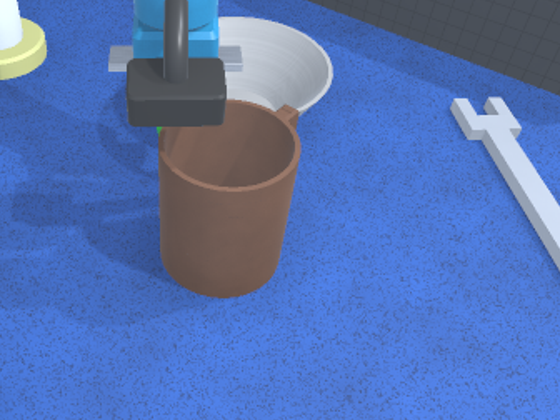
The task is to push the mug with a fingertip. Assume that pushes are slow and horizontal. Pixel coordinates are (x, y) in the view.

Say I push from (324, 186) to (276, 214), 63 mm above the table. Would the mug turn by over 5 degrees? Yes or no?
Yes
